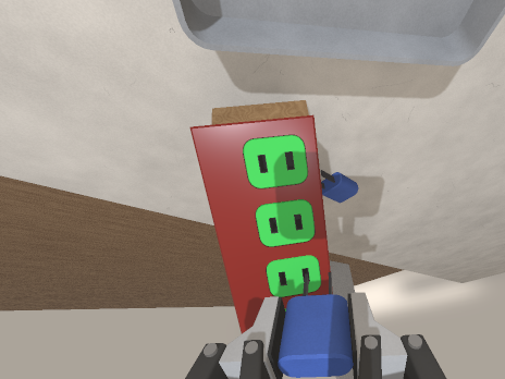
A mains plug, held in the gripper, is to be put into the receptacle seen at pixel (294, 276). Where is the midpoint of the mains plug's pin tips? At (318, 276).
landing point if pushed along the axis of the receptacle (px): (318, 274)
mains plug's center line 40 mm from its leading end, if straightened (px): (330, 327)
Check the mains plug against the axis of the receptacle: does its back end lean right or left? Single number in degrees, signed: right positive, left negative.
-10
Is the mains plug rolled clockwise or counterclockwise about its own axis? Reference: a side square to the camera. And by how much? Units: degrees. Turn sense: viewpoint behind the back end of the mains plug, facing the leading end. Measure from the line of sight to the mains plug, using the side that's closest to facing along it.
counterclockwise, 7 deg
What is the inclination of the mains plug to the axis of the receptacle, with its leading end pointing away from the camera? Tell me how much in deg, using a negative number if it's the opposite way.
-15
